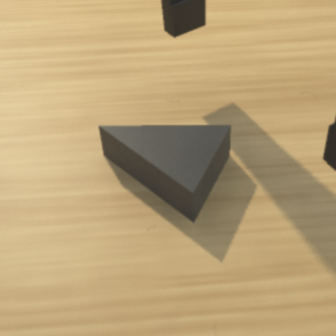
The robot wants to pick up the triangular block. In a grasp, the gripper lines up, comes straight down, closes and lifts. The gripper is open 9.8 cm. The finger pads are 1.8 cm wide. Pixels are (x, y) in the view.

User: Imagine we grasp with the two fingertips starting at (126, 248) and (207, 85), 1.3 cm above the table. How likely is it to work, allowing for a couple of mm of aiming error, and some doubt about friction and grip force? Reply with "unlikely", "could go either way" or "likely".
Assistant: likely
